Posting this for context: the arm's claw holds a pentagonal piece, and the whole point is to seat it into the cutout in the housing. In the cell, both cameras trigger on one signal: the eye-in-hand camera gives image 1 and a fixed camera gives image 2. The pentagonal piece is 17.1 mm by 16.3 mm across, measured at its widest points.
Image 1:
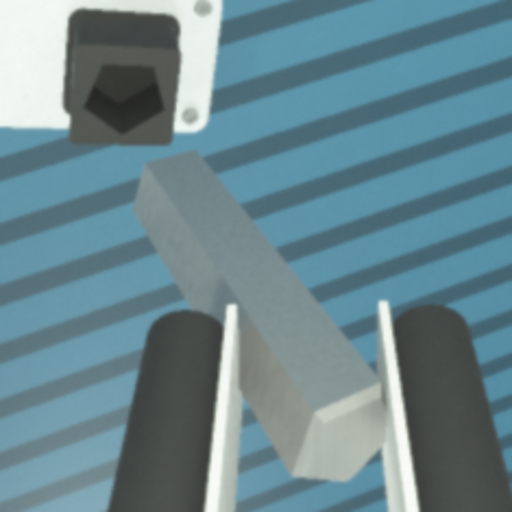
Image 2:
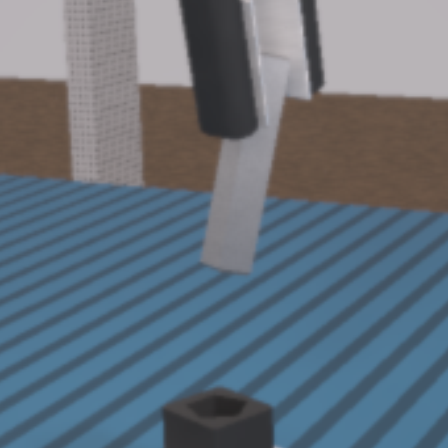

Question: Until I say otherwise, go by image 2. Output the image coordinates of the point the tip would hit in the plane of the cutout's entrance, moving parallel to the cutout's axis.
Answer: [231, 400]

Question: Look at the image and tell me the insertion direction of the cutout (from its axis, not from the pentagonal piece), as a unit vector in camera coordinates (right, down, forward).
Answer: [0.03, 0.97, 0.24]

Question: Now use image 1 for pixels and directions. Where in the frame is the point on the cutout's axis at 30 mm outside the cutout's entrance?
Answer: [133, 152]

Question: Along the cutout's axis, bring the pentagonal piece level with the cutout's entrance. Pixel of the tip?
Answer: [152, 96]

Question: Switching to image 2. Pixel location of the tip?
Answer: [227, 270]

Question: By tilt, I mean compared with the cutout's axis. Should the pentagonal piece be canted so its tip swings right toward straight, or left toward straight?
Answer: Right

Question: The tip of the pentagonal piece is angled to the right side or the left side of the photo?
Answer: It is angled to the left side.

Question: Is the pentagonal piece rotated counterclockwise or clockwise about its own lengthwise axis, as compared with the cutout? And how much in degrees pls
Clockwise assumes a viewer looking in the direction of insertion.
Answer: counterclockwise, 10°

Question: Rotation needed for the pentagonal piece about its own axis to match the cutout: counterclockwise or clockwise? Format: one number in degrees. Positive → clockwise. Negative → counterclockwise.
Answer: 10

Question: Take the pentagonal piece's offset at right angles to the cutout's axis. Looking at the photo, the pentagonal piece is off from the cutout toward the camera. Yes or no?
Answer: No

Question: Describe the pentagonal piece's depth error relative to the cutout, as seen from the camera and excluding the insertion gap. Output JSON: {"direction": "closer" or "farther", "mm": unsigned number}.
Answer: {"direction": "farther", "mm": 5}

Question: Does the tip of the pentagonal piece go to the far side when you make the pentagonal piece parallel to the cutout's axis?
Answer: yes

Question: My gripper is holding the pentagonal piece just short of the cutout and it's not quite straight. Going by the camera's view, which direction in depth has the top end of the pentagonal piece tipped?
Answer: Away from the camera

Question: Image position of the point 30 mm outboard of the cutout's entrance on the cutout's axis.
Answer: [214, 318]

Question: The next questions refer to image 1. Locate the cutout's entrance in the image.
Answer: [125, 97]

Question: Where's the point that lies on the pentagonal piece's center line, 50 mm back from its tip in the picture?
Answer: [284, 346]

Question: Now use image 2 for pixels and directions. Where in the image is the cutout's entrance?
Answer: [217, 406]

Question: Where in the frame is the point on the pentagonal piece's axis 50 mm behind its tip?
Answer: [256, 115]

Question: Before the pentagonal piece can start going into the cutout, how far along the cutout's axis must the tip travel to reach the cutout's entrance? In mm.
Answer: 44 mm

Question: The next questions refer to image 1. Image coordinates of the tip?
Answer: [170, 183]

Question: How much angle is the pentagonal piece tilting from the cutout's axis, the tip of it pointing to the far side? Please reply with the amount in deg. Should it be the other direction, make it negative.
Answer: -5
